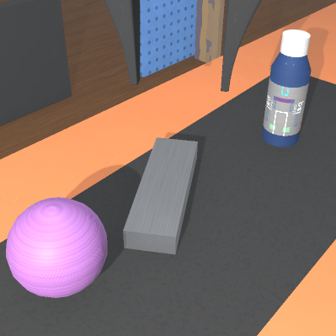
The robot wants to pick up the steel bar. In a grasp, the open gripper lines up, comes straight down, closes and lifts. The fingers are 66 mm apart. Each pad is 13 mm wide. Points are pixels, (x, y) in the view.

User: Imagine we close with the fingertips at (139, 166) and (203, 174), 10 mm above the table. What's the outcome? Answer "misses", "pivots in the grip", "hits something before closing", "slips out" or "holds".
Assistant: pivots in the grip
